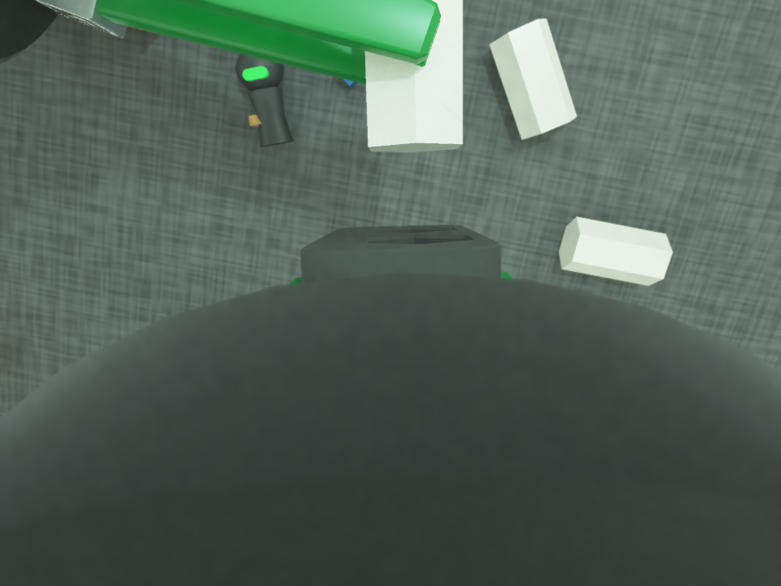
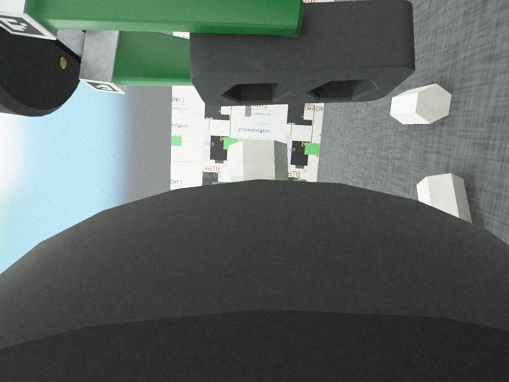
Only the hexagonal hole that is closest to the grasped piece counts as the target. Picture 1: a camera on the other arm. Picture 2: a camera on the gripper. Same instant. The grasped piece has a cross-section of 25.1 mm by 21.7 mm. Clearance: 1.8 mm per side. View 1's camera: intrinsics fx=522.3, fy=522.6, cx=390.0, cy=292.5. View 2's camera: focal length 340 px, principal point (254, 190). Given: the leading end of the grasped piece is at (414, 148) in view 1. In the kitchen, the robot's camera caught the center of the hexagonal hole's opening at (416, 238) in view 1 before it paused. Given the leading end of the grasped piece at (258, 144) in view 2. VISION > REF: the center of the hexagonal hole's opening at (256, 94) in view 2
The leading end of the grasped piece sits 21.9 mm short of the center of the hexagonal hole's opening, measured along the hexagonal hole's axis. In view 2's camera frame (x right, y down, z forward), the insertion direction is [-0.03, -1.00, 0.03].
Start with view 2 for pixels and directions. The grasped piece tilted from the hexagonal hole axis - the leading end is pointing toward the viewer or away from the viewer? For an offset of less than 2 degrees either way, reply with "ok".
ok
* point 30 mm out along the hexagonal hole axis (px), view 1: (413, 112)
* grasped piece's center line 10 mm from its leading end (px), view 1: (413, 104)
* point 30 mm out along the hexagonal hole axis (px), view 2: (258, 163)
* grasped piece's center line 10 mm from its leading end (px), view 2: (258, 167)
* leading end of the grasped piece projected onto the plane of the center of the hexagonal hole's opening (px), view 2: (256, 94)
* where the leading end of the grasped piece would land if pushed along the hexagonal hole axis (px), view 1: (416, 238)
